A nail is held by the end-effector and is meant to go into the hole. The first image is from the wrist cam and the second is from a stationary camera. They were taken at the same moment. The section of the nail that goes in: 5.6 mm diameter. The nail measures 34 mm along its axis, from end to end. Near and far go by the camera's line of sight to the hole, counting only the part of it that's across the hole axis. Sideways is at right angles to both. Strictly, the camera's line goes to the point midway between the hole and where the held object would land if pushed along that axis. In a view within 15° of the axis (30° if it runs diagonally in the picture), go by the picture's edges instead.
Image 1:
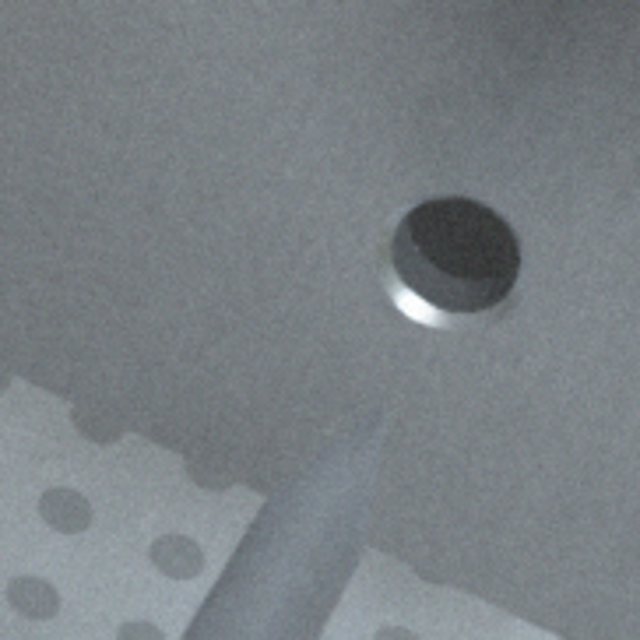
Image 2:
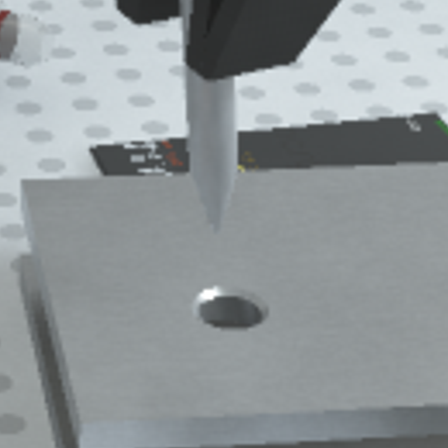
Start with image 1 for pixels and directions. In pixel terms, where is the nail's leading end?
(379, 412)
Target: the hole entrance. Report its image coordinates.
(452, 263)
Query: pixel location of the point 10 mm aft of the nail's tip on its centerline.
(297, 557)
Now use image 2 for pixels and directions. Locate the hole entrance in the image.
(230, 308)
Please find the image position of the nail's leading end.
(217, 232)
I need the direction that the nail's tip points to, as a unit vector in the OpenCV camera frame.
[0.12, 0.77, 0.63]
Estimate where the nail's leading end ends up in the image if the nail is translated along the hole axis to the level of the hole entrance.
(208, 309)
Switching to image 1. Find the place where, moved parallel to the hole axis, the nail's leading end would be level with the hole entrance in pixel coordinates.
(435, 297)
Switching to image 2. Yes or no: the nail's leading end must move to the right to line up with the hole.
Yes
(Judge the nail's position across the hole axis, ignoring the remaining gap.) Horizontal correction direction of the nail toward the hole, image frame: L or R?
R
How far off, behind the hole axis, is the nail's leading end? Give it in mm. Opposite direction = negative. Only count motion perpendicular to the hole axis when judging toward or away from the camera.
-0.8
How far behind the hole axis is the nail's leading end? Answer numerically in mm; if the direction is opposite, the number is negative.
-0.8
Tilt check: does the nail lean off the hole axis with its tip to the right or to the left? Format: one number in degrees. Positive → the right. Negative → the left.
8
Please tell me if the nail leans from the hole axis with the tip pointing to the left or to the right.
Right
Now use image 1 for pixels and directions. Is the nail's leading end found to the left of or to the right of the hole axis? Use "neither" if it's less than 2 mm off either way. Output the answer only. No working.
neither
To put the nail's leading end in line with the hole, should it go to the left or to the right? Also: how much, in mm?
0.0 mm
